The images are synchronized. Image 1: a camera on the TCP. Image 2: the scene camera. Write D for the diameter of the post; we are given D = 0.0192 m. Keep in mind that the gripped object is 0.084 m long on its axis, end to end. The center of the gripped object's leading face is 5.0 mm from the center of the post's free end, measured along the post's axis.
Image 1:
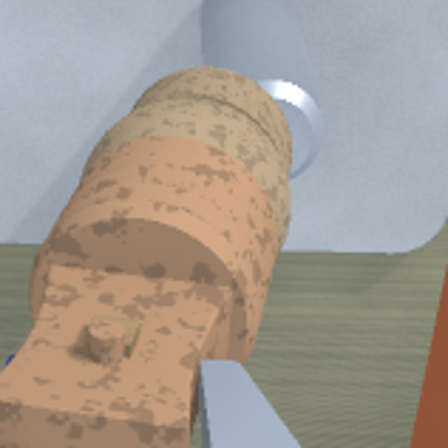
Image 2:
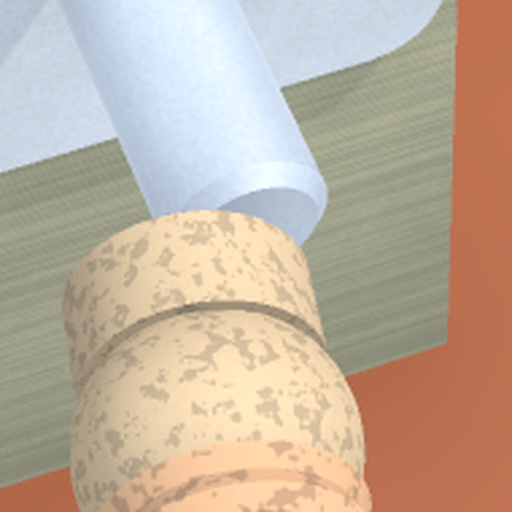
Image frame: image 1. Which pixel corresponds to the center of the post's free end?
[265, 140]

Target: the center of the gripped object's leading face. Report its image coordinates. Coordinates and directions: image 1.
[207, 149]

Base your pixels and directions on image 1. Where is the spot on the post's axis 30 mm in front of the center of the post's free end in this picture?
[279, 230]

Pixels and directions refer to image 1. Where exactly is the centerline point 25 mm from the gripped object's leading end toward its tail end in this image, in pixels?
[179, 215]

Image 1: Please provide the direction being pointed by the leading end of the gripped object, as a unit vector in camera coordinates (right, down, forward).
[0.24, -0.53, 0.82]

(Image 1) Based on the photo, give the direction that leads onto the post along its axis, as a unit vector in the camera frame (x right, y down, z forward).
[0.05, -0.58, 0.81]

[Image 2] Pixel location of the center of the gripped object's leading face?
[185, 290]

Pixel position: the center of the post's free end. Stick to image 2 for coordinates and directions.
[253, 232]

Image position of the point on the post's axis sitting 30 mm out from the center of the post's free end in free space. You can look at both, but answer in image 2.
[352, 447]

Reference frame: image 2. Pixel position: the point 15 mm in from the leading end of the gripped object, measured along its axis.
[206, 399]

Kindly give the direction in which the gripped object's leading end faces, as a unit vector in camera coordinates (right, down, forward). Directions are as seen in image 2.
[-0.17, -0.69, 0.70]

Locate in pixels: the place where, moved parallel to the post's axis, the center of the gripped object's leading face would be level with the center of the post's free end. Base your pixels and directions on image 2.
[170, 256]

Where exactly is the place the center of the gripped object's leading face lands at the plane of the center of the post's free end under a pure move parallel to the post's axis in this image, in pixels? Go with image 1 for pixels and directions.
[206, 136]

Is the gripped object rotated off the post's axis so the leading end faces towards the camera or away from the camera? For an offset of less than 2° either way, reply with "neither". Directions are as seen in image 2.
Away

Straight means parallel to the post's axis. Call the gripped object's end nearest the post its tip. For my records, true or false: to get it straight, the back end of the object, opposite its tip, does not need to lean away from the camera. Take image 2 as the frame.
False

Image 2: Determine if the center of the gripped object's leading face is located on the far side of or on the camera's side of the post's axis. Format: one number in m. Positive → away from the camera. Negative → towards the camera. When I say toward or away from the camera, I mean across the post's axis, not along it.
-0.003

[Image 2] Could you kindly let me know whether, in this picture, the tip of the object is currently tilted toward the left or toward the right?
The tip is tilted toward the right.

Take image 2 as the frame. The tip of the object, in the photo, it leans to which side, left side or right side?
right
